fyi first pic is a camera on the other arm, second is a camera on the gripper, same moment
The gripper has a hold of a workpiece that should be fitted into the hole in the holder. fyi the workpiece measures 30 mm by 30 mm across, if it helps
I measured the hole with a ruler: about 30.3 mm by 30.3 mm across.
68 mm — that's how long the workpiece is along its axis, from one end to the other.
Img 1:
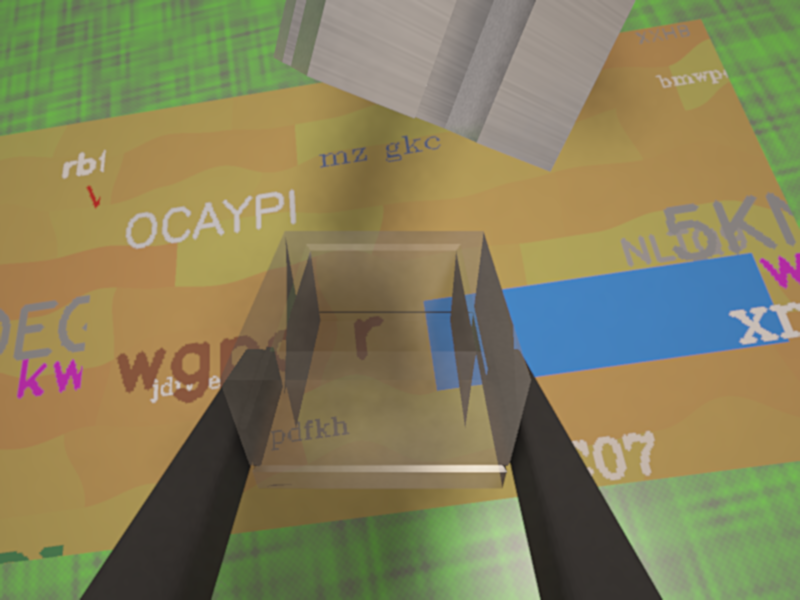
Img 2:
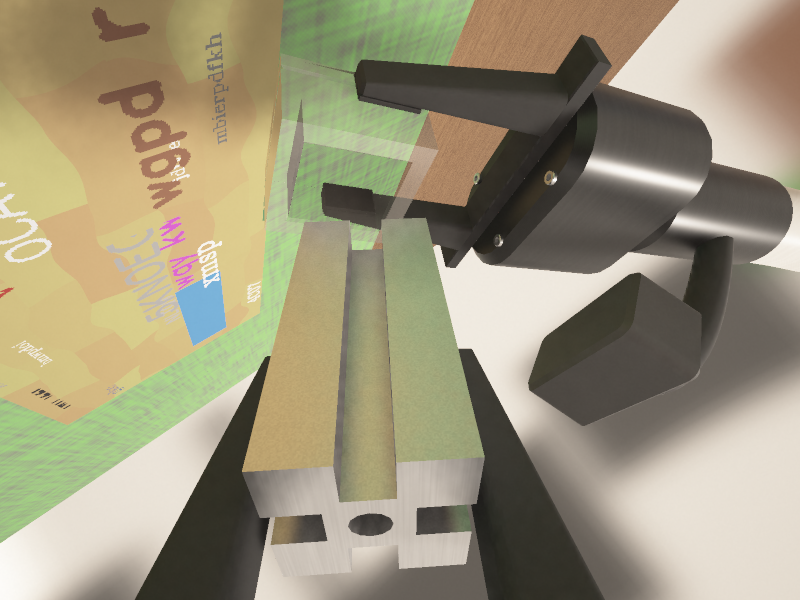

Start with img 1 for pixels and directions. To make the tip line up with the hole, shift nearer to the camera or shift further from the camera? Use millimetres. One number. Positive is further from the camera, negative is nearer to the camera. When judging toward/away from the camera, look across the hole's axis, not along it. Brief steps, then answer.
Img 1: tip at x=399, y=109, hole at x=380, y=289
Img 2: tip at x=368, y=271, hole at x=345, y=193
Let g be the gap along the axis, d the offset away from img 1's camera, and s the offset to the right in img 1
s ≈ 3.3 mm
In img 1 it looks 23.6 mm out along the axis: 0.81 g + 0.58 d - 0.02 s = 23.6
In img 2 it looks 3.8 mm across the axis (right is positive): -0.96 d + 0.3 s = 3.8
Solving: g = 31.3 mm, d = -2.9 mm
So: +2.9
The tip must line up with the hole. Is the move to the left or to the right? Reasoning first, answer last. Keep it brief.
Tip at x=399, y=109, hole at x=380, y=289
Gap along the axis ≈ 31.1 mm
Pushed straight in, it lands at x=399, y=298
Its miss has a component of 18.8 px to the right
Scale that way ≈ 5.65 px/mm
Offset = 18.8 / 5.65 = 3.3 mm
So: left
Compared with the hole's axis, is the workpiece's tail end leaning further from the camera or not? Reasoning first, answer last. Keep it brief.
If it were straight, the workpiece would be seen about 76° from end-on
It's seen about 89° from end-on
Its tail end leans 89 - 76 = 13° further from the camera, so its tip points nearer to the camera
So: yes
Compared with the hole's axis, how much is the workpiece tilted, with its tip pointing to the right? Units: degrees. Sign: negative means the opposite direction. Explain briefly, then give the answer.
Tip at x=399, y=109
10 mm back along its center line: x=427, y=26
If it were straight, that would be at x=399, y=19
The difference has a component of 29.3 px to the right
At about 8.29 px/mm, that's 29.3 / 8.29 = 3.5 mm
Its tail end leans asin(3.5 / 10) = 20° that way, so its tip points to the left
So: -20
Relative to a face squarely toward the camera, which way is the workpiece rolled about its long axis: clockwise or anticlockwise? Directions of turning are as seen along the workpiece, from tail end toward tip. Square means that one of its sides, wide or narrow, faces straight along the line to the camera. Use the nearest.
anticlockwise
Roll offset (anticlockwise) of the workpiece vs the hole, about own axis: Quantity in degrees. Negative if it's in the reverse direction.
+18
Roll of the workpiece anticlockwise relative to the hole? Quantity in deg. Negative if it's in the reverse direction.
+18
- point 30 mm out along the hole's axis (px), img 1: x=374, y=112
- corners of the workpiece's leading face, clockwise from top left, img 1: x=273, y=57, x=446, y=126, x=550, y=171, x=306, y=76
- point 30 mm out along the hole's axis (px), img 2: x=354, y=273
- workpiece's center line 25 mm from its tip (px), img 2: x=369, y=331
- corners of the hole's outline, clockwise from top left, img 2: x=304, y=144, x=408, y=163, x=377, y=230, x=288, y=219
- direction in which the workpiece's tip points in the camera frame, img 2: [-0.06, -0.59, 0.80]
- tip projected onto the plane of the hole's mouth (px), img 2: x=357, y=186
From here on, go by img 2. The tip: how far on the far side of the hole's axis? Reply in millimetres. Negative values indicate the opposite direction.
-2.2
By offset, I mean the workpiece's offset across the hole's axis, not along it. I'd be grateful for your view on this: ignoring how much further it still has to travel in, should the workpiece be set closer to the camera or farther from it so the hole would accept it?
farther
